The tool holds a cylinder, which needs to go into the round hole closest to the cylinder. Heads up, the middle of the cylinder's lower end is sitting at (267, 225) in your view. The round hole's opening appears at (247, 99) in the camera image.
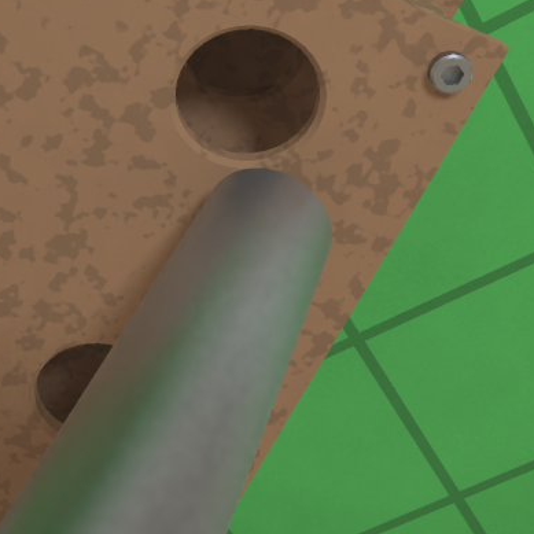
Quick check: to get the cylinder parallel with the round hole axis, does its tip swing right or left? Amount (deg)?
left, 20.0 degrees
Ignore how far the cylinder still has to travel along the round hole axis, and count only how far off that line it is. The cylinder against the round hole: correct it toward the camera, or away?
toward the camera
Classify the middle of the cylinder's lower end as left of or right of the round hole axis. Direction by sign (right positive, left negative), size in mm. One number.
0
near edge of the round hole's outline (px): (239, 31)
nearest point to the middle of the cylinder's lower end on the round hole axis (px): (251, 124)
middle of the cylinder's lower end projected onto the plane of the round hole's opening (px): (263, 195)
